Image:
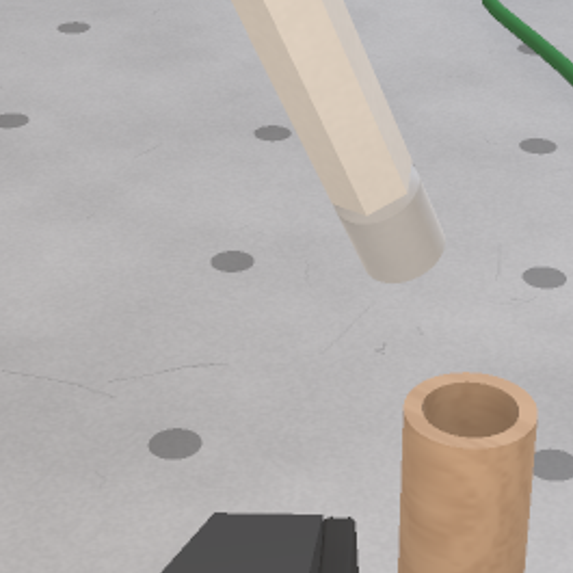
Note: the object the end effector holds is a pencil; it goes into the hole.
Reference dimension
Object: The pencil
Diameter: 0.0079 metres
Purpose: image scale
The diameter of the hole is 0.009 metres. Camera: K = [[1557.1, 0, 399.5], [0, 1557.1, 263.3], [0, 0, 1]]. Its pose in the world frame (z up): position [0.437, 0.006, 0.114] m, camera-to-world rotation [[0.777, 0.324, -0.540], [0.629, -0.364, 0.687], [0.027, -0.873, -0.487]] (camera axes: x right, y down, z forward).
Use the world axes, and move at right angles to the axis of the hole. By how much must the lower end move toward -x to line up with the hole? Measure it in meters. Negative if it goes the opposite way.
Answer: -0.0087
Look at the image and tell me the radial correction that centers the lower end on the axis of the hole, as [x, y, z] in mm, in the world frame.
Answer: [8.7, -0.9, 0.0]
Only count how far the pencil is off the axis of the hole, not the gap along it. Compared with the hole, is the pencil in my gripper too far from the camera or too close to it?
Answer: It's too far from the camera.
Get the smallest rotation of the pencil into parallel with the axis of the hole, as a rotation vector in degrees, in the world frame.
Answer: [-26, 3, 0]
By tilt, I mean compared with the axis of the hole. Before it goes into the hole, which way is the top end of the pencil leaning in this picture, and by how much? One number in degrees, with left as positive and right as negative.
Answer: 18.0°
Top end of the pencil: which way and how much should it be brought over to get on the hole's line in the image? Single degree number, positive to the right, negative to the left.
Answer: 18.0°
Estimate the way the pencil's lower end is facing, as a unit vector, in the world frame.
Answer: [0.06, 0.45, -0.89]
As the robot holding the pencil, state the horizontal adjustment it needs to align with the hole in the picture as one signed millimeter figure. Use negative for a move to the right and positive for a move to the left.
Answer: -6.4 mm
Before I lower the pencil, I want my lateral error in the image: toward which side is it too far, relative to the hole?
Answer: The left.
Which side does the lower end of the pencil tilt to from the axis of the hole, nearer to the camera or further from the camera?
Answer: further
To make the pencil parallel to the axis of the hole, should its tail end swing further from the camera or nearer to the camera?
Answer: further
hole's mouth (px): [470, 409]
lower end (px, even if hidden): [406, 256]
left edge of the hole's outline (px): [421, 406]
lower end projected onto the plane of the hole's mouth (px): [403, 371]
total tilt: 26.7°
